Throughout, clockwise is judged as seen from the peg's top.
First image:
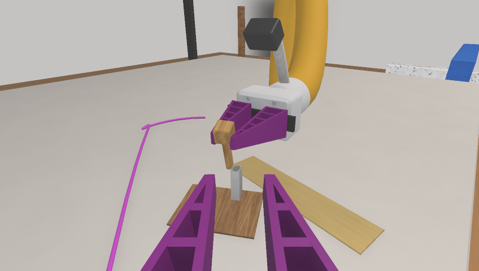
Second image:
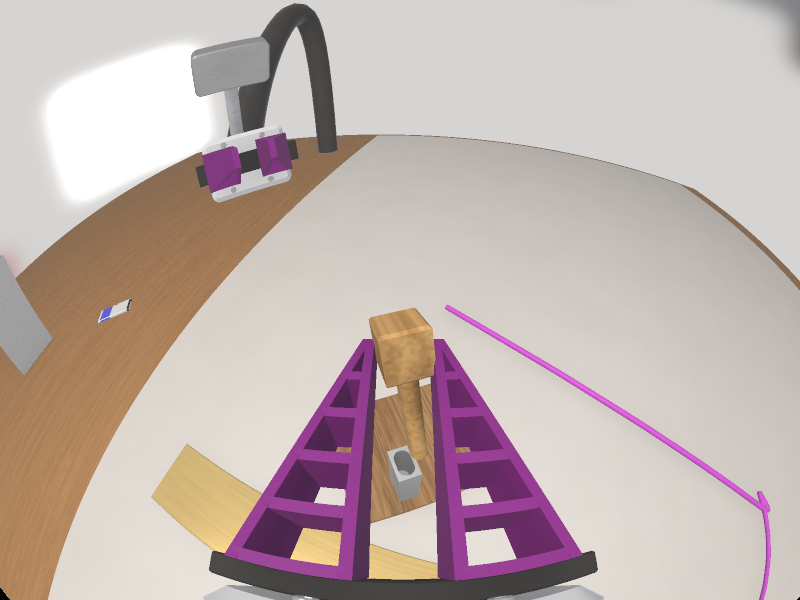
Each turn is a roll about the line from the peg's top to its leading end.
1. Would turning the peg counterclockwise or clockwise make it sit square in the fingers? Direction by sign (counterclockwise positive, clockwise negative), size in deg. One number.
-15
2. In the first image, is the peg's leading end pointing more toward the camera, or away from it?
away
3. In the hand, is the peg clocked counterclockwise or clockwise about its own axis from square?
counterclockwise
